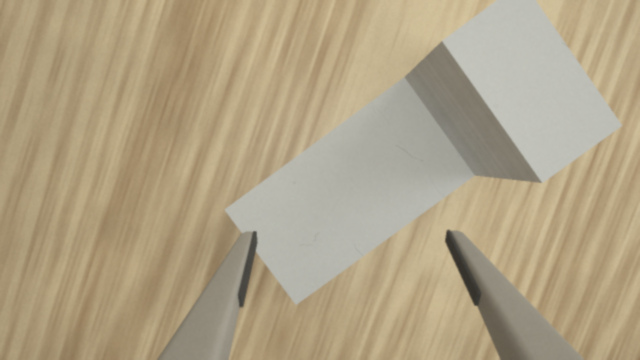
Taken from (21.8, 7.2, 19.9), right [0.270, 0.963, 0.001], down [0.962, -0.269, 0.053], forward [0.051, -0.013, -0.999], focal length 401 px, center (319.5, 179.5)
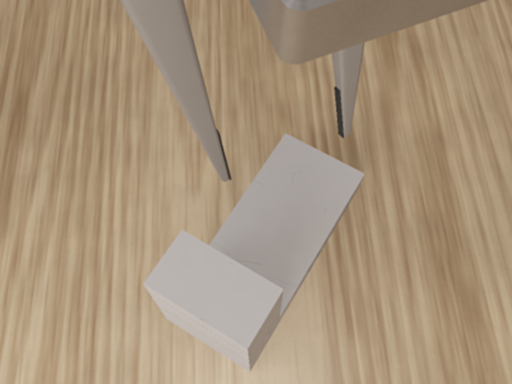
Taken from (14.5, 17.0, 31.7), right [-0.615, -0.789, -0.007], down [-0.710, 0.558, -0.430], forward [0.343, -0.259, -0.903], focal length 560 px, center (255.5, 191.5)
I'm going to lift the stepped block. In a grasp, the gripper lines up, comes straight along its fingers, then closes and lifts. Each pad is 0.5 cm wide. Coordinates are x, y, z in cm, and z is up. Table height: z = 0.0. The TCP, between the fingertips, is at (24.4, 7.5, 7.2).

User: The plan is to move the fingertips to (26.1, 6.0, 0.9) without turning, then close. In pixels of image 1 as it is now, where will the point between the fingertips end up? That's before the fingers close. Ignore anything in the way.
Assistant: (318, 251)

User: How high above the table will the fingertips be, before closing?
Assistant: 0.9 cm

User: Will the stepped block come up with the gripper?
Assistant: No.

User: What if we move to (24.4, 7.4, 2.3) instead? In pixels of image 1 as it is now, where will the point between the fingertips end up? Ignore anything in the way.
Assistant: (340, 215)

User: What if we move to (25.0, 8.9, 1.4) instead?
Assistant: (372, 215)

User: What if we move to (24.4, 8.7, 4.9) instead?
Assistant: (376, 215)

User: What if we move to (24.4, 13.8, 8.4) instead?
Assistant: (565, 185)
